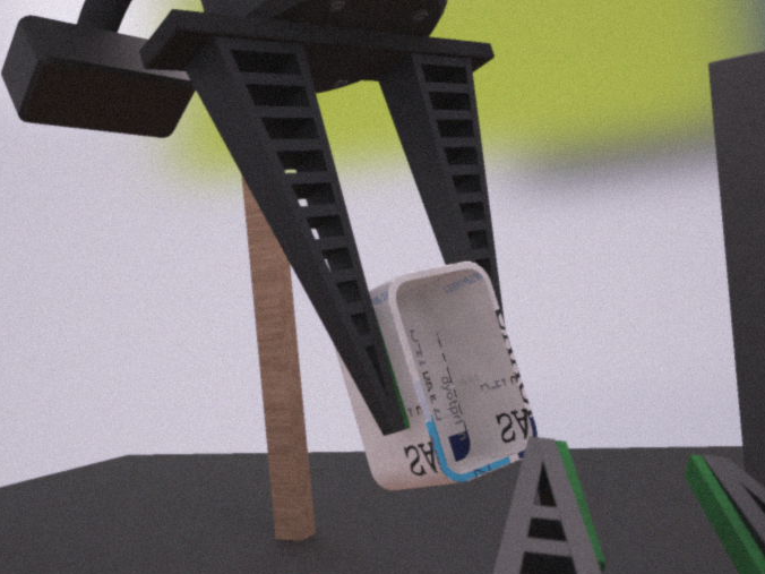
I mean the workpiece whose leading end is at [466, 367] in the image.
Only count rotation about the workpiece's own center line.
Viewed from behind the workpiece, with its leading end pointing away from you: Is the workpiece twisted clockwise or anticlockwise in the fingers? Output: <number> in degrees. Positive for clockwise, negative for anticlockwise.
0
